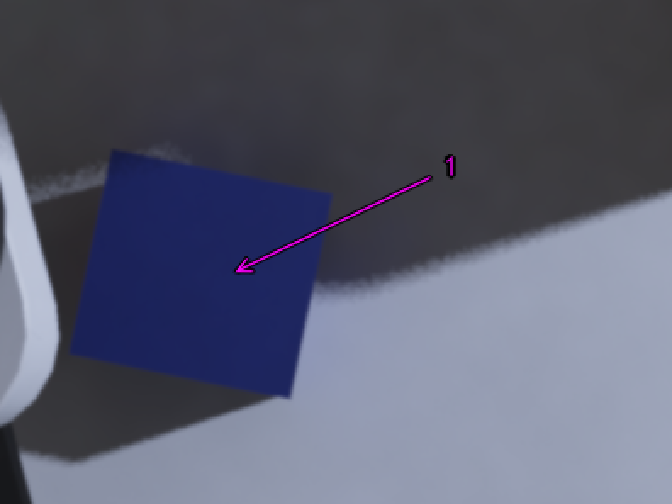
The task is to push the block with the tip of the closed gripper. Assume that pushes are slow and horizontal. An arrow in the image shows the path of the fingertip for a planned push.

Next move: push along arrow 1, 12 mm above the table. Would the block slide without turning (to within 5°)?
No.
